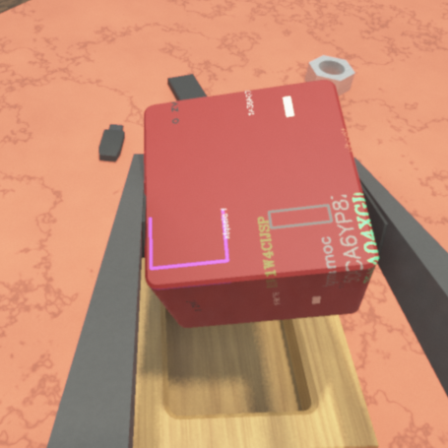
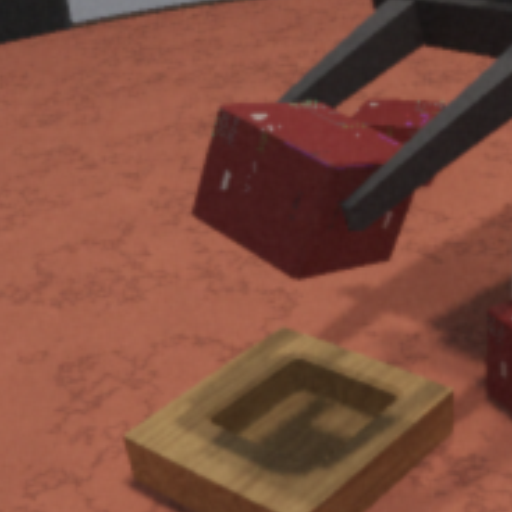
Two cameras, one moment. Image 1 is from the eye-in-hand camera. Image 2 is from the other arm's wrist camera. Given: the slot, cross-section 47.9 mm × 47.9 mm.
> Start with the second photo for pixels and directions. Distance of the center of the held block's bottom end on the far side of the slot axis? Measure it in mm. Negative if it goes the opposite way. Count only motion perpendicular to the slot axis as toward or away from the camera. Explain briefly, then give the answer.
The second photo: bottom at [291, 237], slot at [303, 403]
The first photo: bottom at [256, 235], slot at [233, 341]
Let g be the gap along the axis, d the offset away from the second photo's camera, and s the offset to the right in the second photo
s ≈ 1.8 mm
In the second photo it looks 52.2 mm out along the axis: 0.82 g + 0.57 d = 52.2
In the first photo it looks 0.1 mm across the axis (right is positive): 0.89 d - 0.46 s = 0.1
Solving: g = 62.9 mm, d = 1.0 mm
Final answer: +1.0

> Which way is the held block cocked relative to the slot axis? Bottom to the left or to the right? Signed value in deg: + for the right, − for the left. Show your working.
Bottom at [291, 237]
30 mm back along its center line: [319, 149]
If it were straight, that would be at [282, 147]
The difference has a component of 36.6 px to the right
At about 3.41 px/mm, that's 36.6 / 3.41 = 10.7 mm
Its upper end leans asin(10.7 / 30) = 21° that way, so its bottom points to the left
Final answer: -21

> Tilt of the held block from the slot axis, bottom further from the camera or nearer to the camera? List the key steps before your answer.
If it were straight, the held block would be seen about 65° from end-on
It's seen about 68° from end-on
Its upper end leans 68 - 65 = 3° further from the camera, so its bottom points nearer to the camera
Final answer: Nearer

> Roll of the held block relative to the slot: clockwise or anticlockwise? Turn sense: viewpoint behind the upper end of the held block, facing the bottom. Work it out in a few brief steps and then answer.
Across its bottom, its midline runs from [241, 207] to [345, 270]
Matched to the slot, that would run from [240, 207] to [347, 270]
So it's rolled about 2° clockwise
Final answer: Clockwise
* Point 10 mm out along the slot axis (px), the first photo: [236, 327]
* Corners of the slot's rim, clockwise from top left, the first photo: [164, 285], [285, 283], [314, 408], [169, 413]
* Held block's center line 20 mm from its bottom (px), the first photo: [251, 205]
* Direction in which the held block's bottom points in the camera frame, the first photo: [0.19, 0.52, 0.84]
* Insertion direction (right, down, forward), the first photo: [-0.04, 0.75, 0.66]
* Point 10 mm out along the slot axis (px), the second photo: [301, 379]
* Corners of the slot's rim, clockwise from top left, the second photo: [206, 416], [296, 352], [400, 392], [312, 464]
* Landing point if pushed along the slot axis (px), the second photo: [308, 401]
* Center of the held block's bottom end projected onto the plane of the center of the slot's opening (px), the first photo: [232, 347]

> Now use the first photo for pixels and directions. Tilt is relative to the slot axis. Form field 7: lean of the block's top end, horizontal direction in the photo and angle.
Left, 8°

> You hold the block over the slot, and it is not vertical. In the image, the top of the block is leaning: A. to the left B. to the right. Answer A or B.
A
